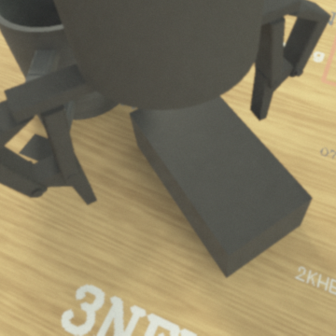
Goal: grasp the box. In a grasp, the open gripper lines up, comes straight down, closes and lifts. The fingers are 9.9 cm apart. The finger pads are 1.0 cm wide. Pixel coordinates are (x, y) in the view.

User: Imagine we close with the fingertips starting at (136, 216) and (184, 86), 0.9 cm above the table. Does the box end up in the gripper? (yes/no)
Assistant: no
